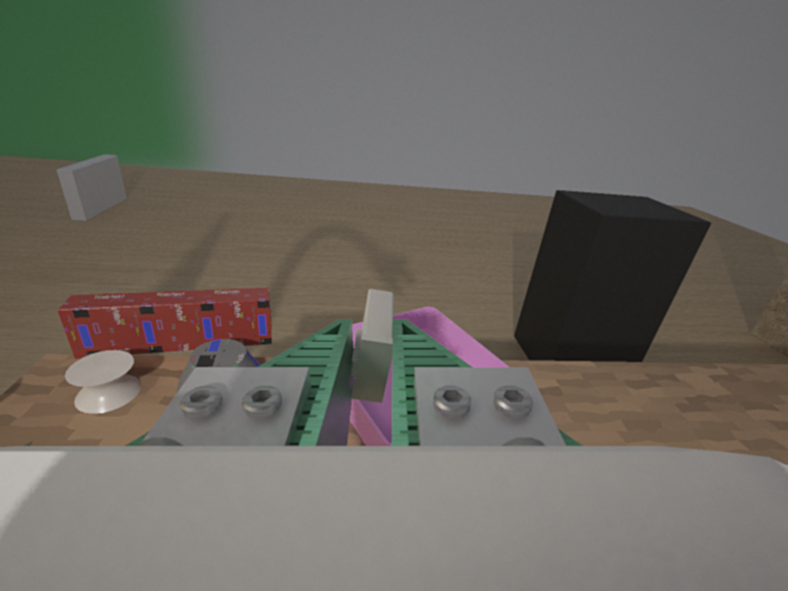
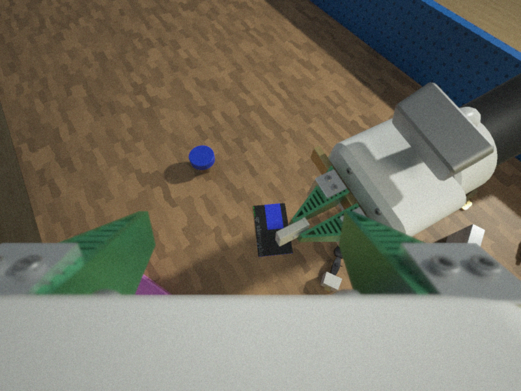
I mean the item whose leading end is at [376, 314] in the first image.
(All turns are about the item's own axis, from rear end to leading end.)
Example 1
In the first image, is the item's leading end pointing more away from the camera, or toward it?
away
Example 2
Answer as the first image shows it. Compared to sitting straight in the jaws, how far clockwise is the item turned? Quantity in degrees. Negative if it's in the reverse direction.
10
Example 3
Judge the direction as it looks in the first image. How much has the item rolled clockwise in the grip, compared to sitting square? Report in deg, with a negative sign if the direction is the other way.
10
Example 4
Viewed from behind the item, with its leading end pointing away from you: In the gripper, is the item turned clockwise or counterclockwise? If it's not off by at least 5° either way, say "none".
clockwise
